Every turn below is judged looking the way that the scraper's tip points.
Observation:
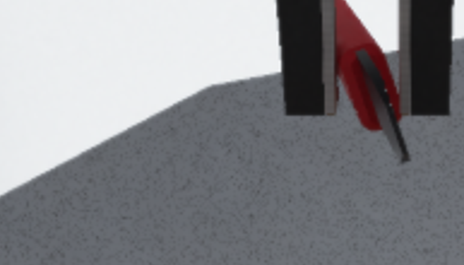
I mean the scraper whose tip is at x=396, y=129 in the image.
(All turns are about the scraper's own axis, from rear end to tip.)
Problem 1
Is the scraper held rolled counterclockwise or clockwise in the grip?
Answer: clockwise
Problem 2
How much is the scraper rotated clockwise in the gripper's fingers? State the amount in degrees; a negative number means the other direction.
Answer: 17.9
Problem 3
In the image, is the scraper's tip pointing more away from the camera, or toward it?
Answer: toward
